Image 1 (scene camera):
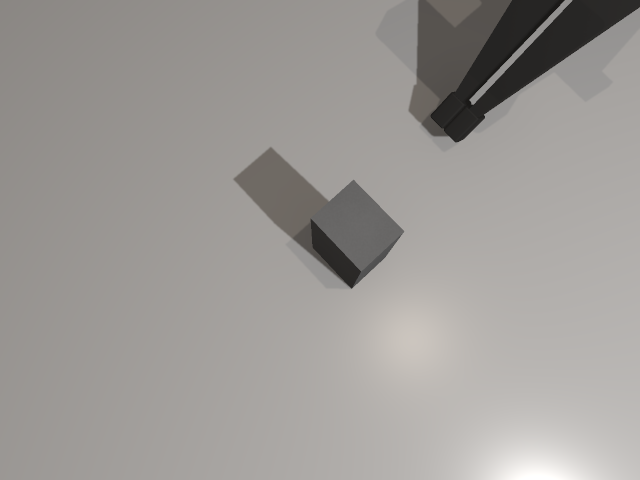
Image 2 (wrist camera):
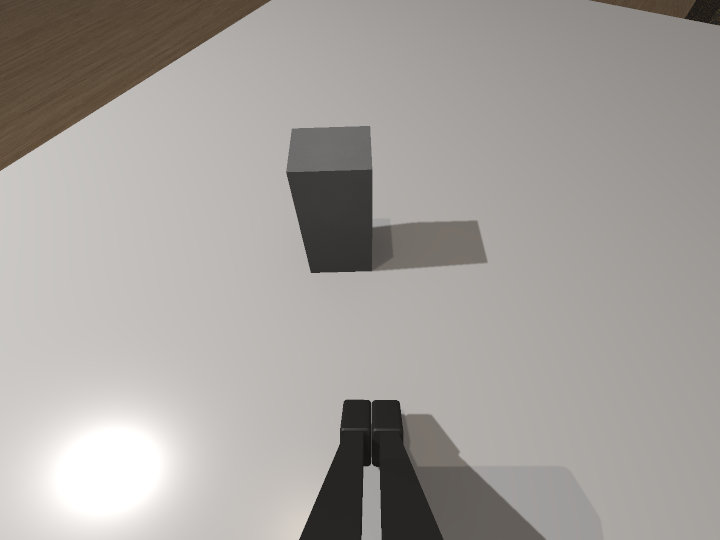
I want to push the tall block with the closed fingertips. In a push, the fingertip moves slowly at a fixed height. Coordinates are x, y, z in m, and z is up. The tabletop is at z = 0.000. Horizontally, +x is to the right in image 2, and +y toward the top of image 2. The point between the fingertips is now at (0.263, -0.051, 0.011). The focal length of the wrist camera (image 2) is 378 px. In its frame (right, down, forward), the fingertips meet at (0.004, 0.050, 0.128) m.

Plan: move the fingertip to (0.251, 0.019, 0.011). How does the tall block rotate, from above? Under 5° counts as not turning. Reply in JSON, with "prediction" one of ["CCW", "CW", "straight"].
{"prediction": "straight"}

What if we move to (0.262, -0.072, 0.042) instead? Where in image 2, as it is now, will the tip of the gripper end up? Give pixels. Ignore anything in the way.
(368, 482)
